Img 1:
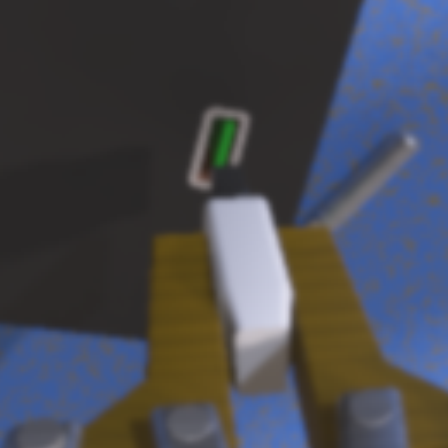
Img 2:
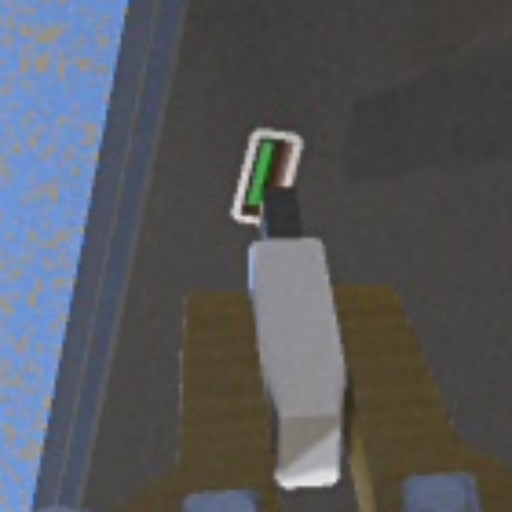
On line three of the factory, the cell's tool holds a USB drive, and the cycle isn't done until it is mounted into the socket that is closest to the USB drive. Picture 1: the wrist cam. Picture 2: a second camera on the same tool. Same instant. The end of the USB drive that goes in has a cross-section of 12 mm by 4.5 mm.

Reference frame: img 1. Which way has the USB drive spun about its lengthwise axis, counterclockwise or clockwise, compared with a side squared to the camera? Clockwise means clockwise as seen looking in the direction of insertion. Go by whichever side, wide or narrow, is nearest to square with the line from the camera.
Clockwise
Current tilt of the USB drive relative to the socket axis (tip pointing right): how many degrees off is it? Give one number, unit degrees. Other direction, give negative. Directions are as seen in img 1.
-1.4
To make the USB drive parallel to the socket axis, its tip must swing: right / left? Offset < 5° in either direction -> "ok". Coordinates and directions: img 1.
ok
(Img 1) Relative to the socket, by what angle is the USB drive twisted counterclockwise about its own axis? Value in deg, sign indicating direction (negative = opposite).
+13.5
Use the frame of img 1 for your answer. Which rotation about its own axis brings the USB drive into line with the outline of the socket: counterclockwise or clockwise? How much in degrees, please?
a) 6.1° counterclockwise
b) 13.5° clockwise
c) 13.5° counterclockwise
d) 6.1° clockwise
b
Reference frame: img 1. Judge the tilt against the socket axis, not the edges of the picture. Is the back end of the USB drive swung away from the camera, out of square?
No
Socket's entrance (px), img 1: [219, 150]
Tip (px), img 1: [226, 199]
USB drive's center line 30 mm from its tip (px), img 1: [251, 315]
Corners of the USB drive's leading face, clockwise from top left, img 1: [210, 164], [240, 162], [241, 232], [211, 234]
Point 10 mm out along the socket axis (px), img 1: [224, 183]
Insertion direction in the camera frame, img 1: [-0.13, -0.53, 0.84]
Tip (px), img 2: [277, 225]
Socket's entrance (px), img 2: [266, 178]
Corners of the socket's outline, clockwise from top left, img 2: [259, 135], [294, 141], [273, 219], [239, 214]
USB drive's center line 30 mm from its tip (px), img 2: [300, 387]
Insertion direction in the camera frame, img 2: [-0.13, -0.53, 0.84]
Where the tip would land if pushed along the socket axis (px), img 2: [267, 173]
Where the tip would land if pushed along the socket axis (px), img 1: [218, 154]
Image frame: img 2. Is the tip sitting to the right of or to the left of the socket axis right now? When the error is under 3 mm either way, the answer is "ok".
ok
